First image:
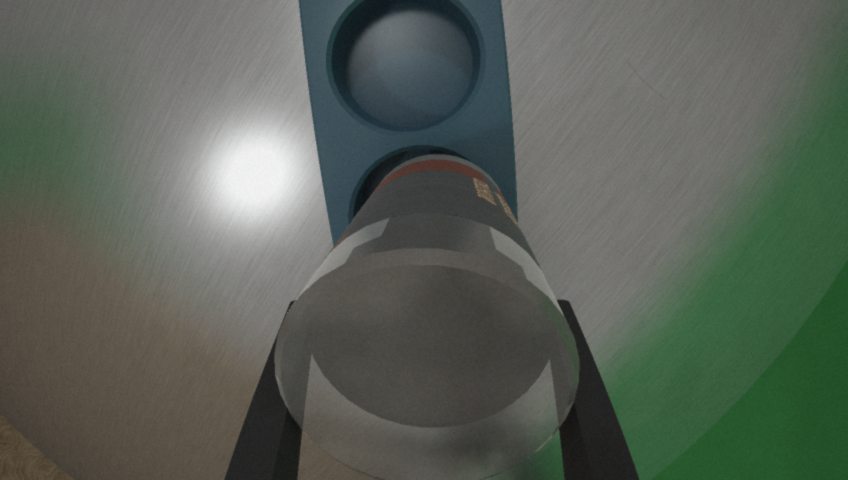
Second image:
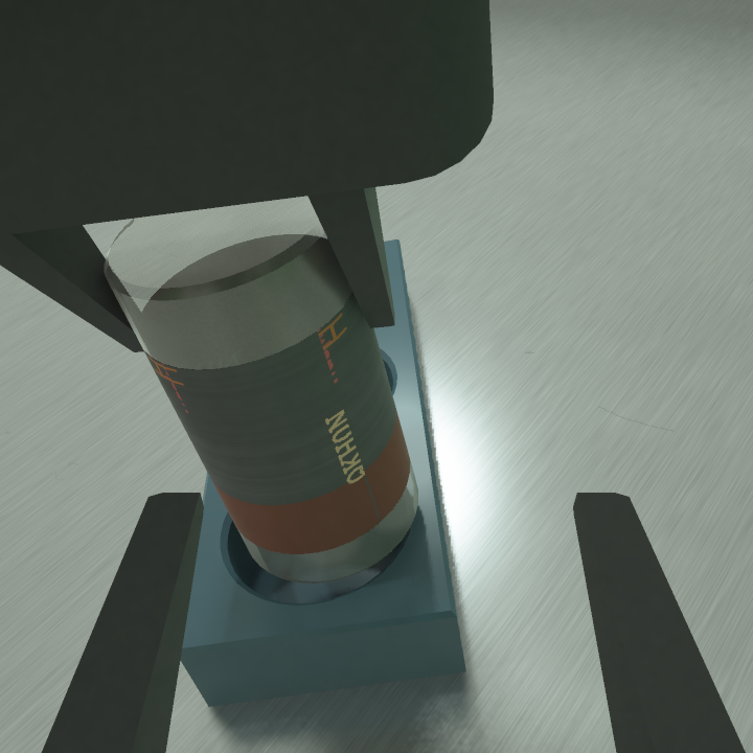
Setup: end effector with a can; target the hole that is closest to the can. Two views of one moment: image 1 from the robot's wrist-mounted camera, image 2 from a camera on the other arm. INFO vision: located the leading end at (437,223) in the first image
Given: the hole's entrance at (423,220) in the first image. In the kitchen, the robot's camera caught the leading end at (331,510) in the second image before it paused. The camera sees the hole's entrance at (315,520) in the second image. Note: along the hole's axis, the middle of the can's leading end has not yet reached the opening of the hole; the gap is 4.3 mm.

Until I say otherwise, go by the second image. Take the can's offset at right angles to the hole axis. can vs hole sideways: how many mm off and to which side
6.1 mm, right
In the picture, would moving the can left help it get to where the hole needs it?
Yes
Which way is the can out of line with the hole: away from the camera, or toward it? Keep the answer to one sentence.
It is out of line toward the camera.
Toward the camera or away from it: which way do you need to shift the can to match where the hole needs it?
Away
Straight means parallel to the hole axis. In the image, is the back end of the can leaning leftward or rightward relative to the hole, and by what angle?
Leftward, 3.0°
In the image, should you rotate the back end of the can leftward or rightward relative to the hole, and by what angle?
Rightward, 3.0°
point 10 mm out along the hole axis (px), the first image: (423,227)
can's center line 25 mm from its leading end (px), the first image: (436,243)
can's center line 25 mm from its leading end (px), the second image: (311,459)
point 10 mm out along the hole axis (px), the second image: (309,500)
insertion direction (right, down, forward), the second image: [0.16, 0.76, 0.63]
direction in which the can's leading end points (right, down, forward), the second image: [0.22, 0.75, 0.63]
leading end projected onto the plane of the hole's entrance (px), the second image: (334,518)
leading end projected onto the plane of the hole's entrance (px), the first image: (437,220)
